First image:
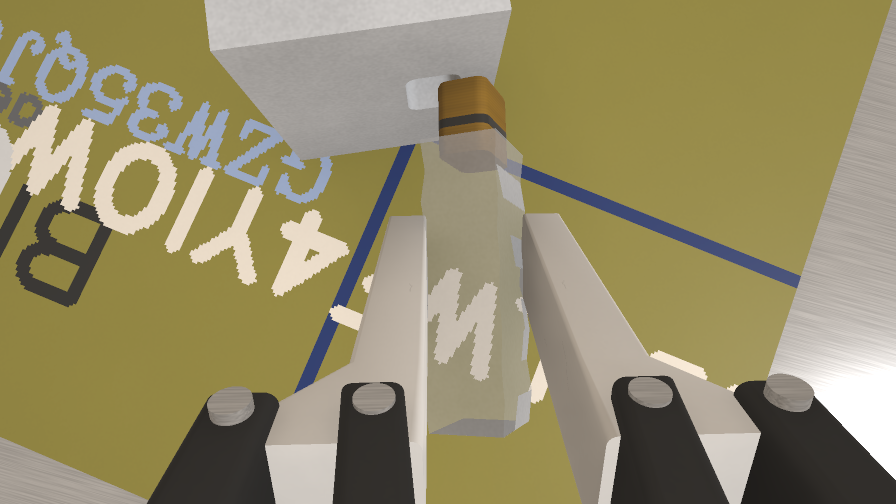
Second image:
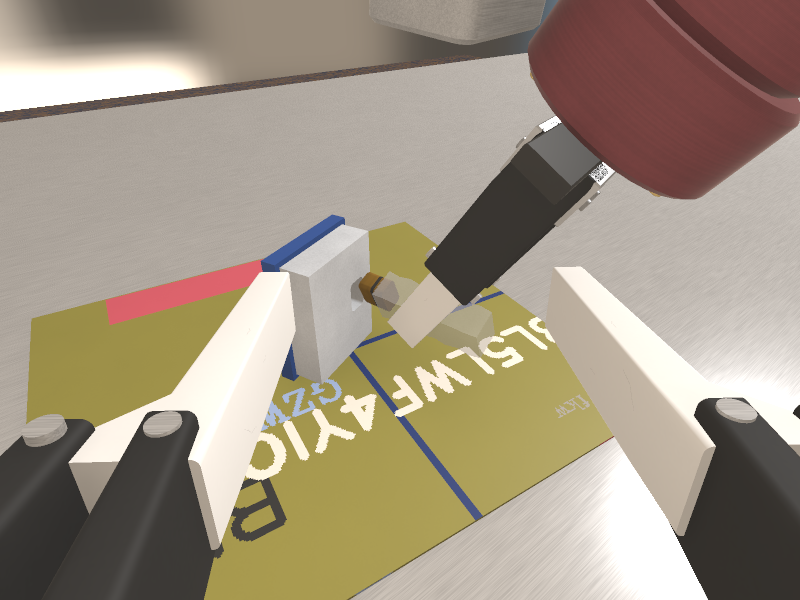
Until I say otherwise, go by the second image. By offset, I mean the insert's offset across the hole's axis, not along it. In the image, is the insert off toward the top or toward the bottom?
Top
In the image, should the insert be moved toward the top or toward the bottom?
Bottom
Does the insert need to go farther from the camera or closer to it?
Closer to the camera, by 6.2 mm.
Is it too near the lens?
No
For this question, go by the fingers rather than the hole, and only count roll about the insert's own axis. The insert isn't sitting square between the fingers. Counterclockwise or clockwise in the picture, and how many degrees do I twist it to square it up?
Clockwise, 23°
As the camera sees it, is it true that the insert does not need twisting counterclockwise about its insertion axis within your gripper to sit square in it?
Yes
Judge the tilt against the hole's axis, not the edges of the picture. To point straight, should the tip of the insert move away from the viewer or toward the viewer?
toward
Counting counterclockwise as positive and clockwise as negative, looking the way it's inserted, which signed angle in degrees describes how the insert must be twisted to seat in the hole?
-23°
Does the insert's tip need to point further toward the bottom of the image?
Yes
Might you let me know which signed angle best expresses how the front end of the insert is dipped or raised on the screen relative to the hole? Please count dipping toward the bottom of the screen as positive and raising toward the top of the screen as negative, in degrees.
-5°
